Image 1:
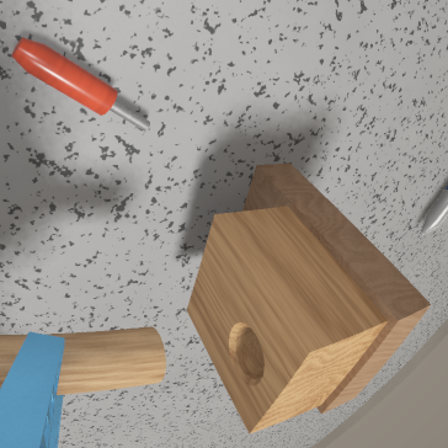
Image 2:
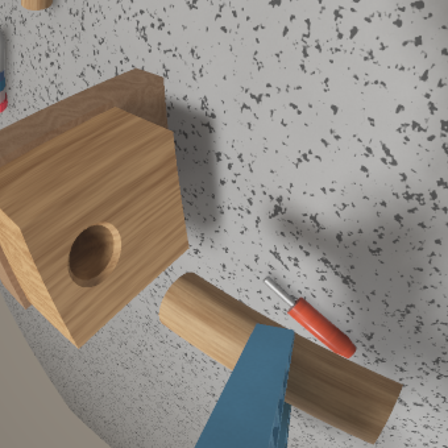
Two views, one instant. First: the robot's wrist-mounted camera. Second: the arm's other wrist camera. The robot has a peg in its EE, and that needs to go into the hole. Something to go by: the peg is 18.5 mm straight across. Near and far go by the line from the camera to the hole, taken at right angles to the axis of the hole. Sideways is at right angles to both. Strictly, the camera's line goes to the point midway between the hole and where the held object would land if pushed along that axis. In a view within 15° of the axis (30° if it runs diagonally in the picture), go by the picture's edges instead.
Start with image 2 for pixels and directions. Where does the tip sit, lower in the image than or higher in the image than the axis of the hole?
Higher
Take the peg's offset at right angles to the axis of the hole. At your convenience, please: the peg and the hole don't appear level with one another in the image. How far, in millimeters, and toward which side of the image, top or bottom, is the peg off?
Toward the top, 3 mm
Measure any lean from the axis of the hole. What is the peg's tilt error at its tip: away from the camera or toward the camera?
The tip is off by 5° toward the camera.
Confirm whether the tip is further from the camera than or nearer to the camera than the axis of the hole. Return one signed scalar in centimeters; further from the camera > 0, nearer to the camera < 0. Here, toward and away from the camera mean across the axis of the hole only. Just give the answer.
+0.6
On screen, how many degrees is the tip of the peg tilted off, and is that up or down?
3°, up
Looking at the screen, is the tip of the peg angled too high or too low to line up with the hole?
Too high
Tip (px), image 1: (153, 354)
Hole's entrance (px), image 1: (245, 354)
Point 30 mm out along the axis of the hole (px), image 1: (163, 374)
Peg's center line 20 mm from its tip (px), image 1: (91, 361)
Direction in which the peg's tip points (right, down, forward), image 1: [0.92, 0.06, 0.40]
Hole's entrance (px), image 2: (95, 255)
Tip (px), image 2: (179, 299)
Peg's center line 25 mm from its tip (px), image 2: (249, 343)
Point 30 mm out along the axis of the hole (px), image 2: (160, 300)
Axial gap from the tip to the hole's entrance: 3.2 cm
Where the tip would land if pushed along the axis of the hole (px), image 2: (110, 253)
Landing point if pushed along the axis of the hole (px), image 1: (241, 335)
